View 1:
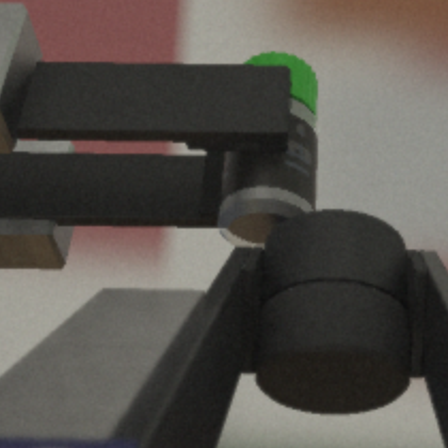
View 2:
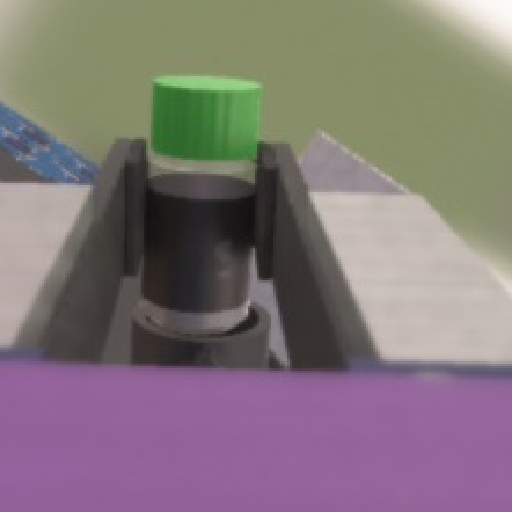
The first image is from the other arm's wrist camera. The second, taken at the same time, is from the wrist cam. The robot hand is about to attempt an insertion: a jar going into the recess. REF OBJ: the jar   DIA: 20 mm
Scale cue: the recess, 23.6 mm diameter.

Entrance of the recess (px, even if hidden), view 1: (335,252)
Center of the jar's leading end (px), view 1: (265,236)
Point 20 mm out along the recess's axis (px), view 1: (336,174)
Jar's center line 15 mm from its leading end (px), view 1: (270,179)
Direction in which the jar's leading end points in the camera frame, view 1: [-0.02, 0.84, -0.54]
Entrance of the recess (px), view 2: (201,314)
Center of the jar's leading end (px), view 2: (193,317)
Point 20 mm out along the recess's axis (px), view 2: (206,219)
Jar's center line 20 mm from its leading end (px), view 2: (199,214)
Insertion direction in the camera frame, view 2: [-0.05, 0.97, 0.24]
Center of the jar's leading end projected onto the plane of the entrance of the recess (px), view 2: (192,341)
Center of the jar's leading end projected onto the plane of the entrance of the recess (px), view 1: (264,255)
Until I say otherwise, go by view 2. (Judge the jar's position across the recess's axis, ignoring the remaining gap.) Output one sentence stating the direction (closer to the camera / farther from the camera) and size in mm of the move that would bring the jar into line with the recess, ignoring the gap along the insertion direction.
Move it 14.2 mm farther from the camera.
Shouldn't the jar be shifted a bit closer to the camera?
No
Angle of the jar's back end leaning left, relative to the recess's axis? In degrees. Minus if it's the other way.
0
